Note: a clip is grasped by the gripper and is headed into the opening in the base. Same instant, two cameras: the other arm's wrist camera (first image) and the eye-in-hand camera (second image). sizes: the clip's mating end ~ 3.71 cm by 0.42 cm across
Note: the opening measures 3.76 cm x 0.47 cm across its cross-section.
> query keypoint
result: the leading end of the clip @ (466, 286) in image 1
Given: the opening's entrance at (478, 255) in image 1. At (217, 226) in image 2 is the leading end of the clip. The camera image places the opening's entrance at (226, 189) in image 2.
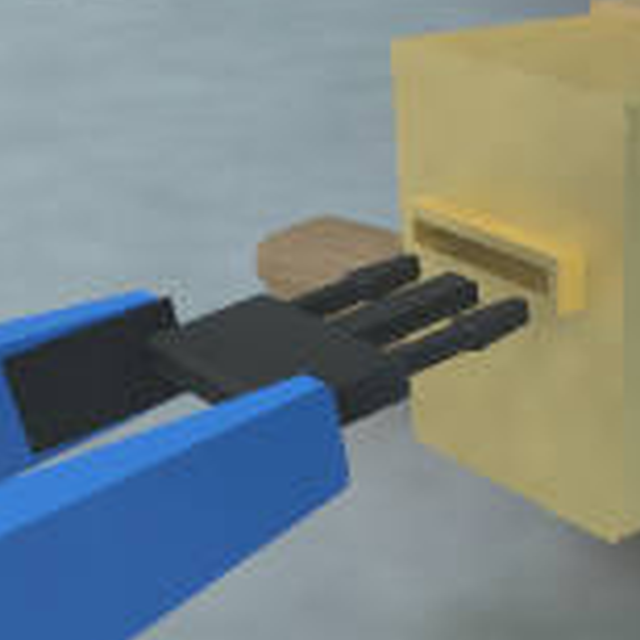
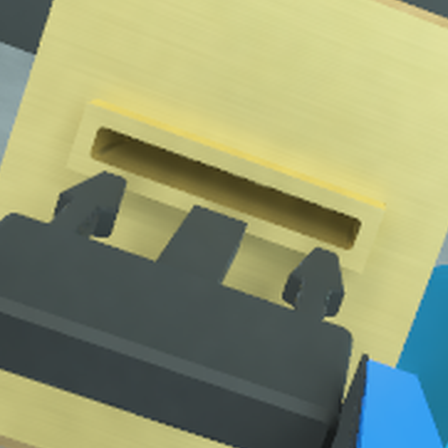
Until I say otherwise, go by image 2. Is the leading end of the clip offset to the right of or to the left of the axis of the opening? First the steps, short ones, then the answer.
Leading end at (217, 226), opening at (226, 189)
Gap along the axis ≈ 3.2 mm
Pushed straight in, it lands at (220, 222)
Its miss has a component of 7.5 px to the left
Scale that way ≈ 7.39 px/mm
Offset = 7.5 / 7.39 = 1.0 mm
Answer: Left

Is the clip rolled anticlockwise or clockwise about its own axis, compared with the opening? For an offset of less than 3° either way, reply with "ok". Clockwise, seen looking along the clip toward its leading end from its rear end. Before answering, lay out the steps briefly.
Across its leading end, its midline runs from (97, 183) to (334, 268)
Matched to the opening, that would run from (97, 183) to (334, 268)
So it's rolled about 0°
Answer: ok

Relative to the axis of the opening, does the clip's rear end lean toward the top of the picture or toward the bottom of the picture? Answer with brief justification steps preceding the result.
Leading end at (217, 226)
30 mm back along its center line: (170, 306)
If it were straight, that would be at (180, 273)
The difference has a component of 33.4 px toward the bottom of the picture
At about 8.88 px/mm, that's 33.4 / 8.88 = 3.8 mm
Its rear end leans asin(3.8 / 30) = 7° that way, so its leading end points toward the top of the picture
Answer: Down

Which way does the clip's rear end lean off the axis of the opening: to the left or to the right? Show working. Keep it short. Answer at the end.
Leading end at (217, 226)
30 mm back along its center line: (170, 306)
If it were straight, that would be at (180, 273)
The difference has a component of 12.0 px to the left
At about 9.17 px/mm, that's 12.0 / 9.17 = 1.3 mm
Its rear end leans asin(1.3 / 30) = 2° that way, so its leading end points to the right
Answer: Left

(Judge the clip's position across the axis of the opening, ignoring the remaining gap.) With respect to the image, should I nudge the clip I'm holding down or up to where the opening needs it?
up
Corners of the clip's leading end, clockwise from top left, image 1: (406, 251), (527, 300), (530, 324), (410, 273)
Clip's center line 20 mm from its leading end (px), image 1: (371, 326)
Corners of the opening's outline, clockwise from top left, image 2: (99, 124), (363, 220), (351, 252), (88, 157)
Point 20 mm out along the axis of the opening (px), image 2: (205, 213)
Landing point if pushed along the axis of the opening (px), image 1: (481, 282)
